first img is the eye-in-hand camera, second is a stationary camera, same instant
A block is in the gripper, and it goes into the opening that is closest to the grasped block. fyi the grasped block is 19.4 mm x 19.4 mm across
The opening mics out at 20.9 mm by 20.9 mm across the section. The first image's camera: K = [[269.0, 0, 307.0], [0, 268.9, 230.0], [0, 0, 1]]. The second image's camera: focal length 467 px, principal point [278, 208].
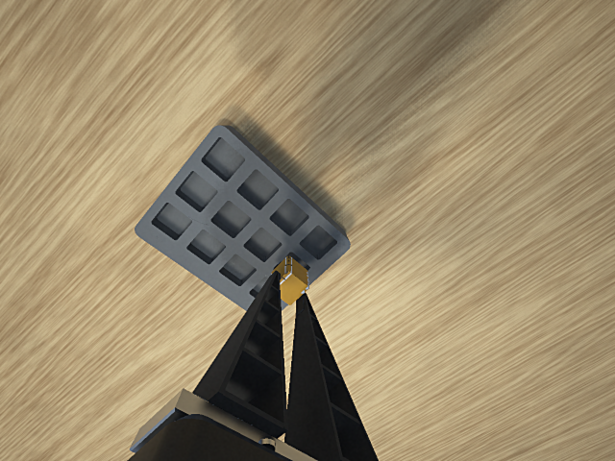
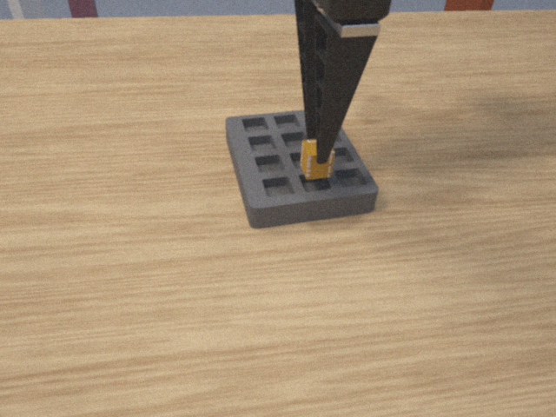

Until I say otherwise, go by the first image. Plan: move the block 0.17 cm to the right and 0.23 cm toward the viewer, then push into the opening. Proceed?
No. That move goes the wrong way. Move the block 0.17 cm to the right and 0.23 cm away from the viewer. Then slide it straight in.
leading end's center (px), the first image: [289, 271]
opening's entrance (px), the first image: [291, 268]
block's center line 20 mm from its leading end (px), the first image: [289, 287]
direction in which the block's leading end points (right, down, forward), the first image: [-0.05, -0.37, 0.93]
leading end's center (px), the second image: [315, 170]
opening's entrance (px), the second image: [314, 181]
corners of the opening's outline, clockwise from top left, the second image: [298, 175], [323, 171], [332, 188], [305, 192]
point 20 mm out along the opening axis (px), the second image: [317, 160]
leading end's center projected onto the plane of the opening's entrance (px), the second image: [314, 179]
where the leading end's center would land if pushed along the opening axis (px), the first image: [289, 265]
